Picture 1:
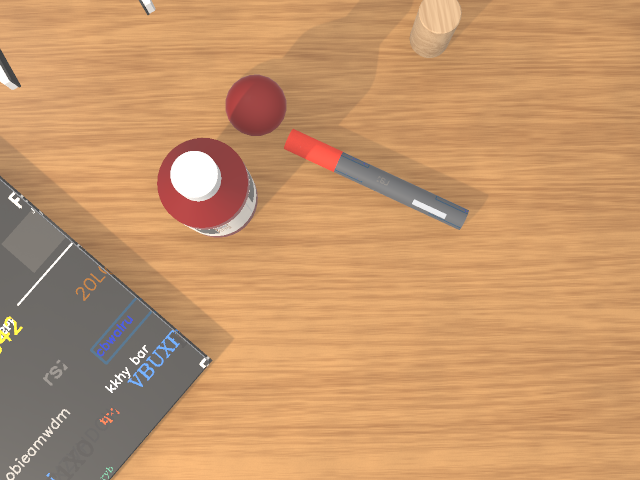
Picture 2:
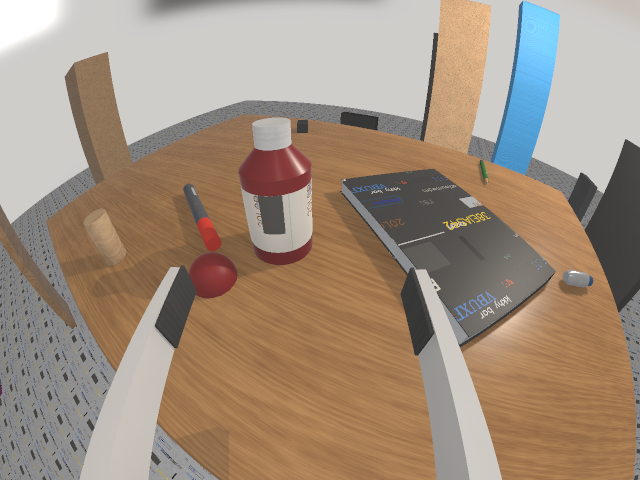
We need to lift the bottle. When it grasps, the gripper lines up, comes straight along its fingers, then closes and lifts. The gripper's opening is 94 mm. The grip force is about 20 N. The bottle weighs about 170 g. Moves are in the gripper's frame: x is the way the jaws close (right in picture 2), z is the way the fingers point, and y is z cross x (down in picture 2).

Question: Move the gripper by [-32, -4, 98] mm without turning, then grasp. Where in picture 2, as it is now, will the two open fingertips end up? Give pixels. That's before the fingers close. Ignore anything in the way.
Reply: [202, 173] and [326, 169]

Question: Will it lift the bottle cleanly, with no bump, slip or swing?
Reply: No
